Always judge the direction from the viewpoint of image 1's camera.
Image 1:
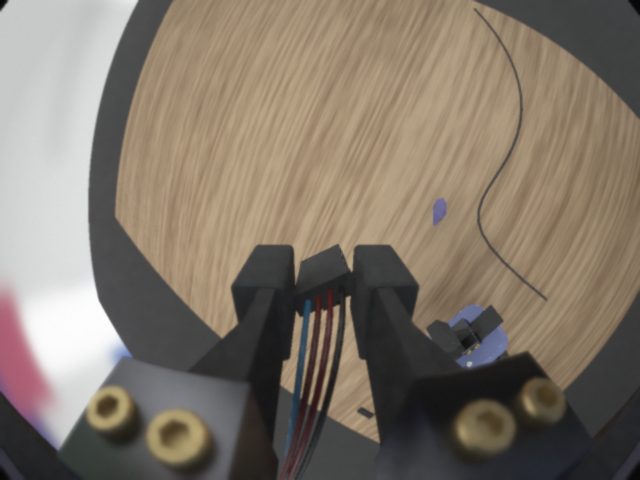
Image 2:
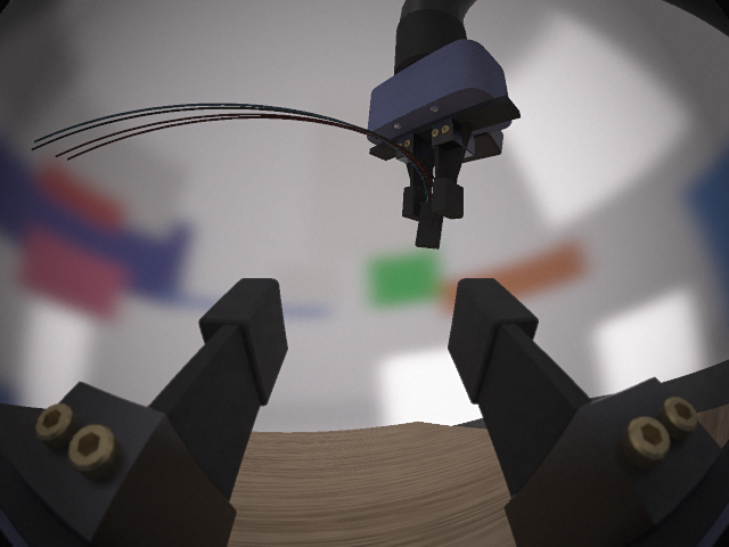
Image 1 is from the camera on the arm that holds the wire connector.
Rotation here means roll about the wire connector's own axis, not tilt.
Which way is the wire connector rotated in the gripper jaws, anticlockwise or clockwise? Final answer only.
anticlockwise
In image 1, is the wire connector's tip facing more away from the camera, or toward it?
away
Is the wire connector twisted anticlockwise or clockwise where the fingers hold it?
anticlockwise
